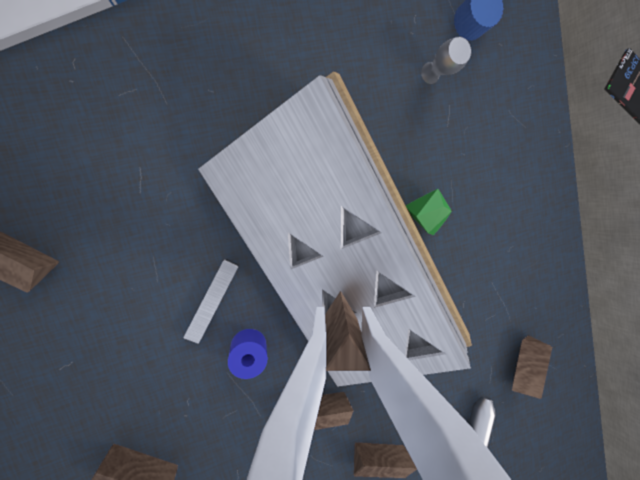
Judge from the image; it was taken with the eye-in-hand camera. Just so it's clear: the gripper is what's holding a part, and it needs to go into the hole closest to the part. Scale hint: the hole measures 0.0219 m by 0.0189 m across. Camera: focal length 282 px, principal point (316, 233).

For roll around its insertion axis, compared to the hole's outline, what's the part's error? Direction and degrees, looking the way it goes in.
Clockwise 30°
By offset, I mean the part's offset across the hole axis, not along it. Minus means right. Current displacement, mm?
-3.9 mm
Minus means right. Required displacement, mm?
3.9 mm
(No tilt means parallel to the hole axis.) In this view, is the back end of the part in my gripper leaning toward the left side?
No
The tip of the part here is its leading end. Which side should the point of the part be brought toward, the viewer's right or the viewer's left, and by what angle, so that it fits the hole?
The viewer's right, 14°
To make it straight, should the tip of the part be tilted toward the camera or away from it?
The tip should be tilted 17° toward the camera.
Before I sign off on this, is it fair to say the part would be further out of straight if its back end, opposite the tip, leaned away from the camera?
No
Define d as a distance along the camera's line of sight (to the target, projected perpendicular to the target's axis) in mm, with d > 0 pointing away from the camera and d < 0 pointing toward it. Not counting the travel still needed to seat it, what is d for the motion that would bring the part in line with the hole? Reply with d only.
4.2
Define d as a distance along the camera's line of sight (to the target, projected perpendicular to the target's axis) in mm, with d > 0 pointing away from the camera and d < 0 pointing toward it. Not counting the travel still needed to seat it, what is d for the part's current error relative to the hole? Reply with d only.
-4.2
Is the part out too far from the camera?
No
